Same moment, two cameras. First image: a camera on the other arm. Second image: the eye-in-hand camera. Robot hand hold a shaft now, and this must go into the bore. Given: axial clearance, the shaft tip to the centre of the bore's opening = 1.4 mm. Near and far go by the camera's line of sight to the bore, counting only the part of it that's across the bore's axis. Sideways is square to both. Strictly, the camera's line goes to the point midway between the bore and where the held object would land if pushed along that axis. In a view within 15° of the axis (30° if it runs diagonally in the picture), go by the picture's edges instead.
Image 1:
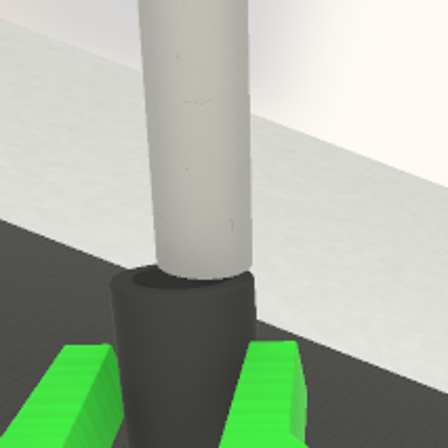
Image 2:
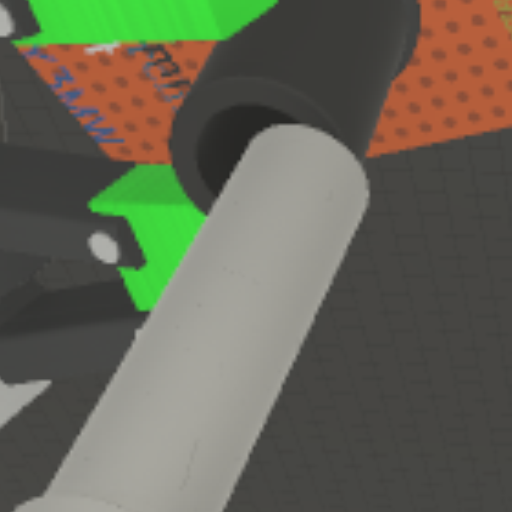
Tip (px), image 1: (205, 261)
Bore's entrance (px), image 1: (182, 276)
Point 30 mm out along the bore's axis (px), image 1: (164, 76)
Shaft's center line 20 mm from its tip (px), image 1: (199, 138)
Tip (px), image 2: (307, 179)
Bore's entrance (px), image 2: (261, 165)
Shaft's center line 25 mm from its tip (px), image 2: (236, 312)
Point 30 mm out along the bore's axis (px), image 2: (199, 302)
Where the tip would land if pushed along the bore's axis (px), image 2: (309, 174)
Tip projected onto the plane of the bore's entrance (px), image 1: (205, 269)
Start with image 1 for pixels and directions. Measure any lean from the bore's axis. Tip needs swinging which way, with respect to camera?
Toward the camera.
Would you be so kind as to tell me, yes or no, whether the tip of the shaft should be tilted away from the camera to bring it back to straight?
No
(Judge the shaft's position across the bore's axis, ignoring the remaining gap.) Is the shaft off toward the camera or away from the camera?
away from the camera
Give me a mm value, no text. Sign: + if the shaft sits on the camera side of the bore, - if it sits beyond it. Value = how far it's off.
-4.2
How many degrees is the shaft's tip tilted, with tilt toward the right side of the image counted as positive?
-2°
